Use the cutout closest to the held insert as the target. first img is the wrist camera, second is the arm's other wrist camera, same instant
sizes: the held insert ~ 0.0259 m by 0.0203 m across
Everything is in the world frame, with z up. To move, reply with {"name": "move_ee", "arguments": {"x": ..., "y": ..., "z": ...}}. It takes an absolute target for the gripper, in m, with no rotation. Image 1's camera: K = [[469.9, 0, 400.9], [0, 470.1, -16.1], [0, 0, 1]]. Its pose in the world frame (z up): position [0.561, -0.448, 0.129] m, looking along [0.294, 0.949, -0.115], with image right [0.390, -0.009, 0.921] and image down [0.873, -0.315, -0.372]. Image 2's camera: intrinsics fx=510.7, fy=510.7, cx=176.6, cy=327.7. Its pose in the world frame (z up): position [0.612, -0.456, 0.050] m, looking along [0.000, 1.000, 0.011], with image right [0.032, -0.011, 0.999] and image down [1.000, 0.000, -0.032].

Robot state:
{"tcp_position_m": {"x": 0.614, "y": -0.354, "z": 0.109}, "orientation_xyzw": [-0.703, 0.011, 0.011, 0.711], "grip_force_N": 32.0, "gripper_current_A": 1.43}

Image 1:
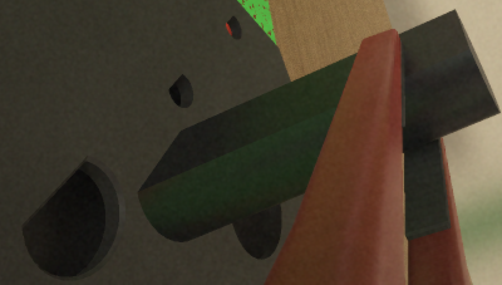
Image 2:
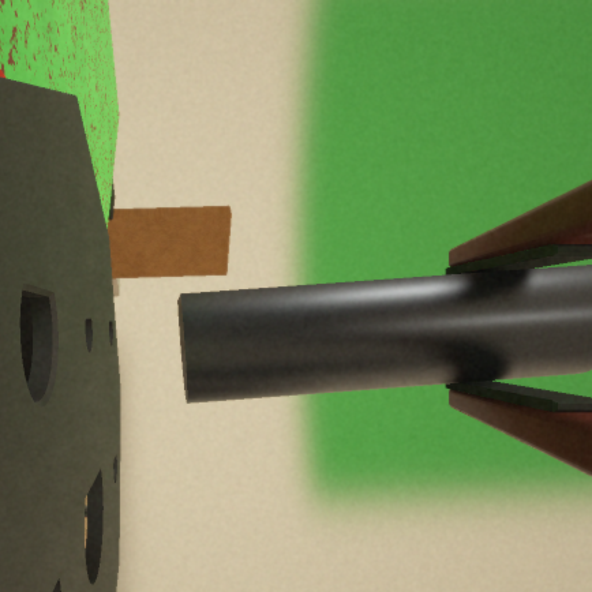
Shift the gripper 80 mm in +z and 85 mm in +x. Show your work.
Now at {"x": 0.614, "y": -0.354, "z": 0.109}
Move by {"x": 0.085, "y": 0.000, "z": 0.080}
x: 0.614 + 0.085 = 0.699
y: -0.354 + 0.000 = -0.354
z: 0.109 + 0.080 = 0.189
Answer: {"name": "move_ee", "arguments": {"x": 0.699, "y": -0.354, "z": 0.189}}

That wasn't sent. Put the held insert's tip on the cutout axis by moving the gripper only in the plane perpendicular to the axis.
{"name": "move_ee", "arguments": {"x": 0.613, "y": -0.354, "z": 0.109}}
